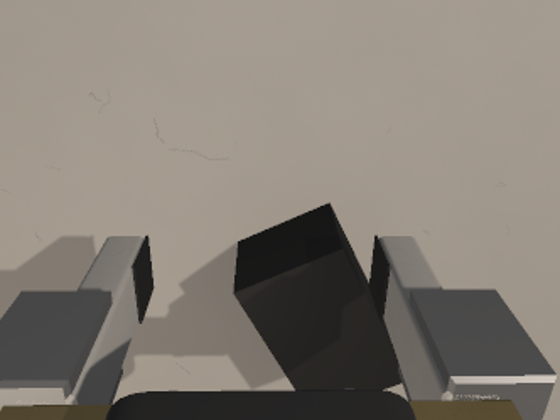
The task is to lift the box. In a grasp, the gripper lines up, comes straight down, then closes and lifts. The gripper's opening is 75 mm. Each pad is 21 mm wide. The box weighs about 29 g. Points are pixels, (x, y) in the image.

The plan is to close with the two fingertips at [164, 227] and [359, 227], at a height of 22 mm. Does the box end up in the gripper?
No.
